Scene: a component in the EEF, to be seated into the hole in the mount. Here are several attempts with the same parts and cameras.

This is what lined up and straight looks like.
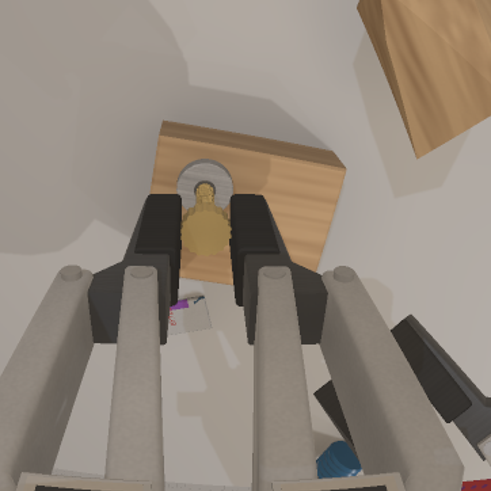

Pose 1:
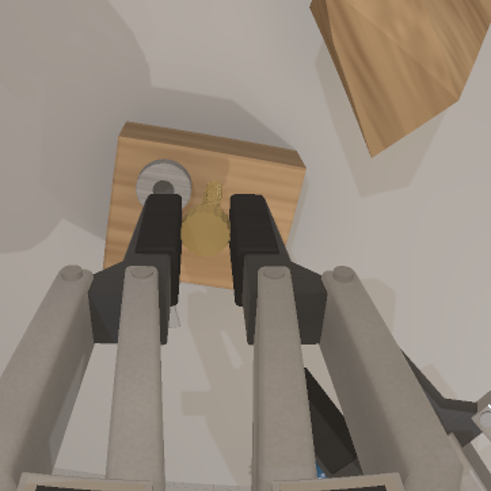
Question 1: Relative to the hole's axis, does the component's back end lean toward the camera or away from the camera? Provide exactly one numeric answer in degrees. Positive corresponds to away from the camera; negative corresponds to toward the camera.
2.9
